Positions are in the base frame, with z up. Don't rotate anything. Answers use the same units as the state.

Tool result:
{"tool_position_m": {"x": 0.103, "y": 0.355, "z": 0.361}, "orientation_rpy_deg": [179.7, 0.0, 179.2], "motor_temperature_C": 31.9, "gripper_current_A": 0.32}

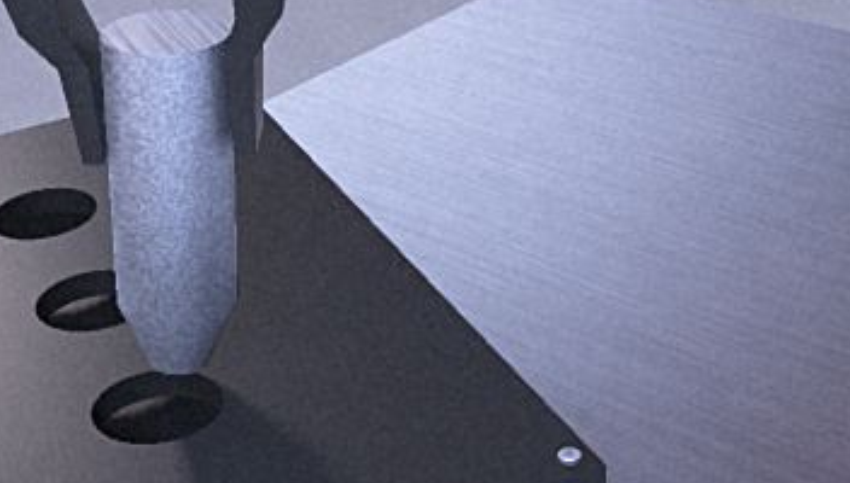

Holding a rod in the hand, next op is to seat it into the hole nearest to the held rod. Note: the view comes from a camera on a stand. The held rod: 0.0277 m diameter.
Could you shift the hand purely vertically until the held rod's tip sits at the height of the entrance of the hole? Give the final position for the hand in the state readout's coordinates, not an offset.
{"x": 0.103, "y": 0.355, "z": 0.356}
